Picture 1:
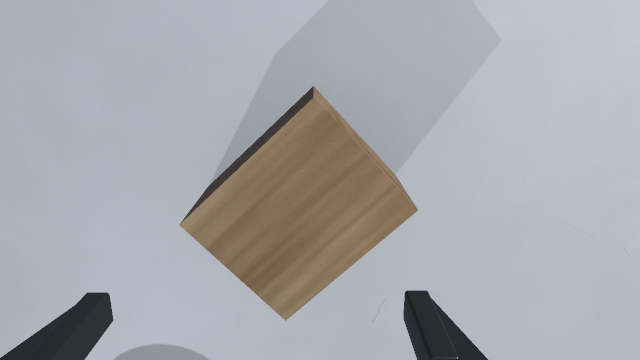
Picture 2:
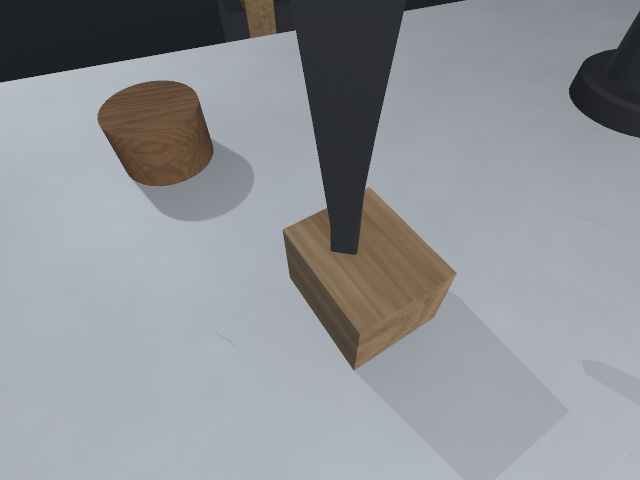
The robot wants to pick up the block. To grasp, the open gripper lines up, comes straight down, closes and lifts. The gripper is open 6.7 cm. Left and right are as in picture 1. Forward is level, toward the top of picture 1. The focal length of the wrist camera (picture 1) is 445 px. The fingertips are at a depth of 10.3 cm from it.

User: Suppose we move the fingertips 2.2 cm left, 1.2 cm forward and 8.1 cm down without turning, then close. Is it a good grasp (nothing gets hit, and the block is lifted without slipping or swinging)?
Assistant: No

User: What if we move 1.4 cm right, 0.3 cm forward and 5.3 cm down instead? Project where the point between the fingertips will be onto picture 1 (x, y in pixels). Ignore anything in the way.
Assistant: (318, 211)

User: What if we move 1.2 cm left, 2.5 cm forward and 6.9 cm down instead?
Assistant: (244, 138)

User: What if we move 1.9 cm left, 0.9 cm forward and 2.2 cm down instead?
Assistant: (194, 233)

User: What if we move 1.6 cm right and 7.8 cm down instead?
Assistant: (321, 196)
